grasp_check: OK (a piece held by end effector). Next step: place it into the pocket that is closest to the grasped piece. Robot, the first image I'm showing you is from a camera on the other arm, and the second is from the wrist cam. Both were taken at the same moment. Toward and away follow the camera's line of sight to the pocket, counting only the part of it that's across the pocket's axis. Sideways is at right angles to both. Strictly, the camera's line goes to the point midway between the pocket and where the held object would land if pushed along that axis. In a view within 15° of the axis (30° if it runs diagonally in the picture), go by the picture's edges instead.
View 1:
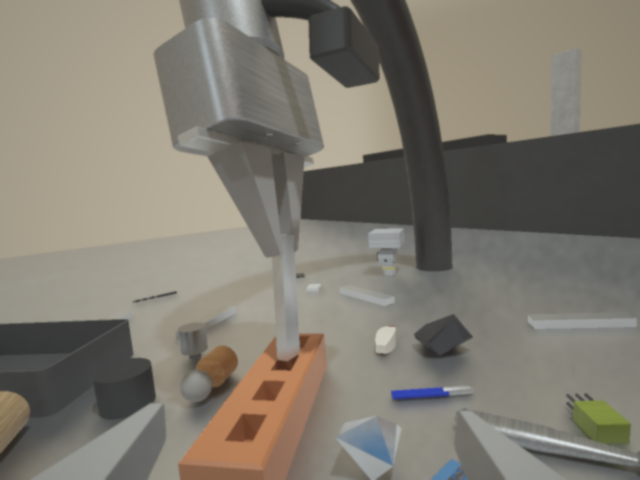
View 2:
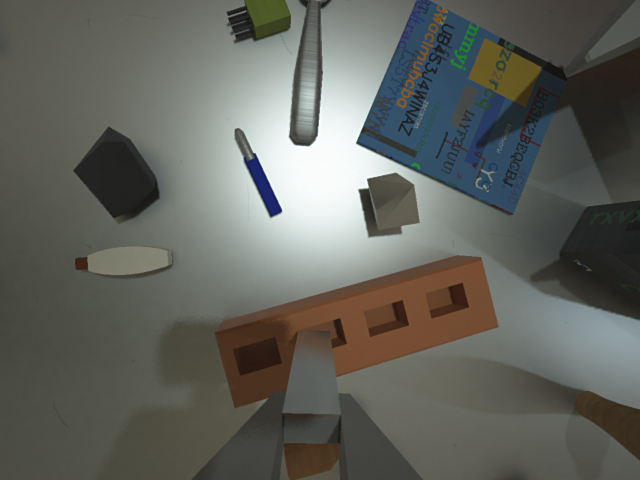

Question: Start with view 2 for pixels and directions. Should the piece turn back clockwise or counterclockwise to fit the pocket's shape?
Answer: counterclockwise
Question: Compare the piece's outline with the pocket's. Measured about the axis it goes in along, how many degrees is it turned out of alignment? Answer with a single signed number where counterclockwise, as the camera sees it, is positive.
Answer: -16 degrees
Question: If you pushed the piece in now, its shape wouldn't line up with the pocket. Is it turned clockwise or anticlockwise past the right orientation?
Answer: It's turned clockwise past it.
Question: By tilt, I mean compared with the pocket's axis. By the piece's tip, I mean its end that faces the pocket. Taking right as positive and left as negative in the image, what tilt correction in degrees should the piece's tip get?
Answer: -6°
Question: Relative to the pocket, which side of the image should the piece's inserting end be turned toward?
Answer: Left
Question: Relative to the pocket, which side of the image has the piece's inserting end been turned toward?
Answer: Right
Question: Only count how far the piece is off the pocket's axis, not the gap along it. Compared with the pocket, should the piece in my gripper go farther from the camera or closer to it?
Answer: It should go farther from the camera.
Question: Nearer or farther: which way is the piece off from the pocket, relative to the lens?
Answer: Nearer
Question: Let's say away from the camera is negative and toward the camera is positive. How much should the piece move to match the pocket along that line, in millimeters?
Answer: -1.8 mm
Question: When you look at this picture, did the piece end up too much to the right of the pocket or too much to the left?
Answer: left
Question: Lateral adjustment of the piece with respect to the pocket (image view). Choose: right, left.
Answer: Right
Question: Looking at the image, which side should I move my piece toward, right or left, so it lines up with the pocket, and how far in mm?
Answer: Right, 4.6 mm
